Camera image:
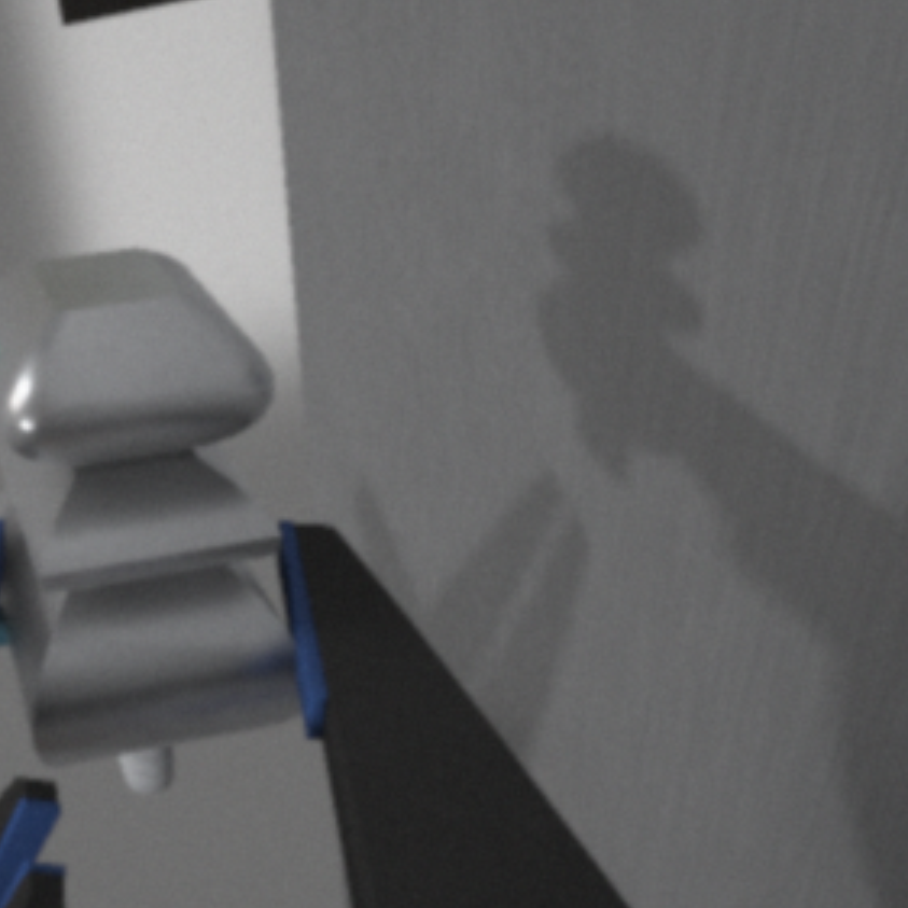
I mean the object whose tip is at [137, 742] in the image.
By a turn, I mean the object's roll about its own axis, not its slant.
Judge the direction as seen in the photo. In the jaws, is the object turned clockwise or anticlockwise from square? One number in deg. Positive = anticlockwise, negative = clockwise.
14

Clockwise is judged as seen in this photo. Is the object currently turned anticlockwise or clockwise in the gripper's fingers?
Anticlockwise

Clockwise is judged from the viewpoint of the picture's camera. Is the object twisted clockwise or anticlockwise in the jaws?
Anticlockwise

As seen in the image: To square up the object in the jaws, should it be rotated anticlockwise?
No
